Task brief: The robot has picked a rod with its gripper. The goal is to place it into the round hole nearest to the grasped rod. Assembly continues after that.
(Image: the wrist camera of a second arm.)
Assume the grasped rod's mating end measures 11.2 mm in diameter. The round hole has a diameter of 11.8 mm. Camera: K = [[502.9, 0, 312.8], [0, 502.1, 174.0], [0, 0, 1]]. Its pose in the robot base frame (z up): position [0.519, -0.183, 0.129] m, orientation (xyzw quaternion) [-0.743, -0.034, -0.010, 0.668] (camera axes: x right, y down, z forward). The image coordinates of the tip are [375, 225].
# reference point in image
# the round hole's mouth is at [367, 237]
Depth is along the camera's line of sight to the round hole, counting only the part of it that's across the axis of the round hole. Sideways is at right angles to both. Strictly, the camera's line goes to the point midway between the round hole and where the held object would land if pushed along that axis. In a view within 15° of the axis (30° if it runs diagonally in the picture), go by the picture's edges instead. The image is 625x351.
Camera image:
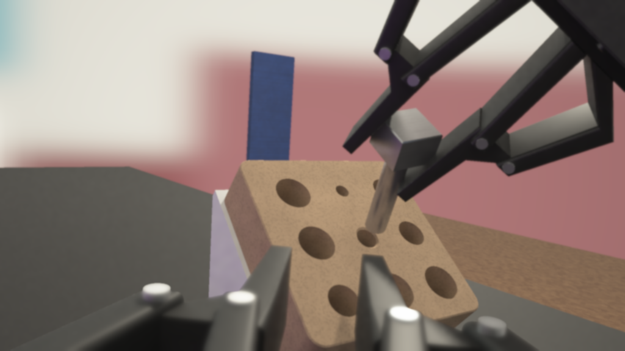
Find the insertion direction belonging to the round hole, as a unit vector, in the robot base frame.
[-0.38, 0.53, -0.76]
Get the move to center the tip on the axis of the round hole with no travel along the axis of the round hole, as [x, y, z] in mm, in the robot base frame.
[0.8, 0.6, 0.0]
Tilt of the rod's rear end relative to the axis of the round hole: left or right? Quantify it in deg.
14° left
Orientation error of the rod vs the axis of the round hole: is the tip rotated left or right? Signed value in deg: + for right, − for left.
14
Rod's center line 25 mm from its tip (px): [387, 190]
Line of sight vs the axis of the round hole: 49°
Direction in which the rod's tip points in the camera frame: [-0.15, 0.74, 0.66]
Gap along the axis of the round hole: 10.4 mm
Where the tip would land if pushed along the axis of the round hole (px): [365, 237]
